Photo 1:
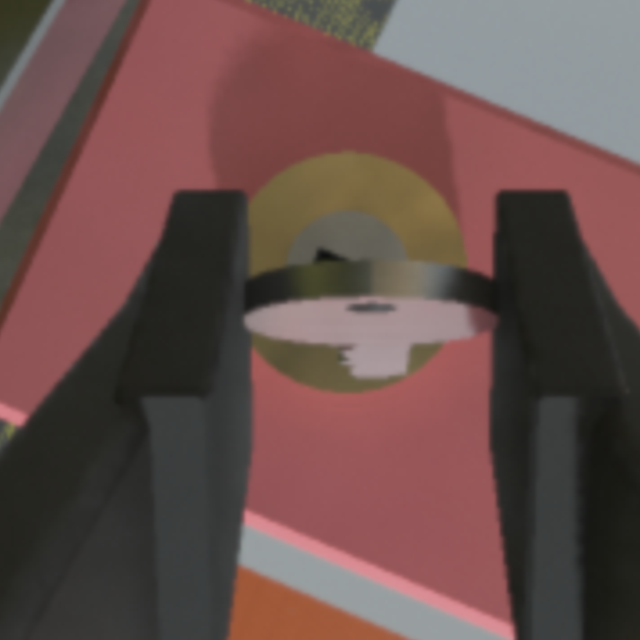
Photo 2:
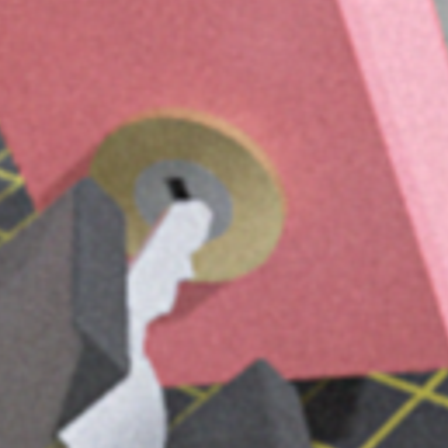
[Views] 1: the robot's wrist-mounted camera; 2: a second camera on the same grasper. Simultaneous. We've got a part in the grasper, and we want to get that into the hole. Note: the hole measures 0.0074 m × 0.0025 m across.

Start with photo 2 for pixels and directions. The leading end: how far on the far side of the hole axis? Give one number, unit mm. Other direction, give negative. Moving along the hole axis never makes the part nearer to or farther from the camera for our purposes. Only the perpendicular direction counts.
-9.8
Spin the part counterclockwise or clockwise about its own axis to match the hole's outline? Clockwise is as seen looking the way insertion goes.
Clockwise
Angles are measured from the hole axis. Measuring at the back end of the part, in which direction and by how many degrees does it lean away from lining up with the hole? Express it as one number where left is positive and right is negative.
+5°
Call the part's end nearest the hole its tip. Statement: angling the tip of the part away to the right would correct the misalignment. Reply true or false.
false
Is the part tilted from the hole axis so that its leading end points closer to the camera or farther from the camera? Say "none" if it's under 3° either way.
Closer
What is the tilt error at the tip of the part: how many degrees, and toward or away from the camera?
9° toward the camera
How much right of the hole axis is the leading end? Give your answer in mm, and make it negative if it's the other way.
2.2
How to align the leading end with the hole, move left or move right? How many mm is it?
Left, 2.2 mm
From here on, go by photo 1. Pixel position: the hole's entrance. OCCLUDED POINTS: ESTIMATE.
(347, 271)
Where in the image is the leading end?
(369, 368)
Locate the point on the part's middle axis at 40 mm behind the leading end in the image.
(371, 281)
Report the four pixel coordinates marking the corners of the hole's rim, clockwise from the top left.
(319, 246), (385, 274), (375, 297), (309, 269)
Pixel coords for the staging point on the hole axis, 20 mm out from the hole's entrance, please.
(344, 262)
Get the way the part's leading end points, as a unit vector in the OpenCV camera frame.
[0.00, 0.32, 0.95]
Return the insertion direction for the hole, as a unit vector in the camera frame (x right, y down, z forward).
[0.00, 0.15, 0.99]
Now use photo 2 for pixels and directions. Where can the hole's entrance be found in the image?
(183, 202)
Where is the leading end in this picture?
(200, 210)
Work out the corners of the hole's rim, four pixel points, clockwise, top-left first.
(163, 178), (182, 176), (202, 225), (184, 227)
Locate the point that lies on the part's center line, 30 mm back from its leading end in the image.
(79, 404)
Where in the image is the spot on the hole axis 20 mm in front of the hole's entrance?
(132, 305)
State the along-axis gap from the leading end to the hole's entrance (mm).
11.4 mm
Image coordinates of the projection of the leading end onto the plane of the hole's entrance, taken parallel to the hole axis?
(227, 153)
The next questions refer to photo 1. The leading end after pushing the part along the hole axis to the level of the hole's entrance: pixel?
(369, 366)
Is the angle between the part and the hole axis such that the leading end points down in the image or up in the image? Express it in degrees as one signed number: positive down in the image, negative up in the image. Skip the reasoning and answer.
10
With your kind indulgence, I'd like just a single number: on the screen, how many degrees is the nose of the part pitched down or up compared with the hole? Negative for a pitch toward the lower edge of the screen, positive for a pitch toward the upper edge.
-10°
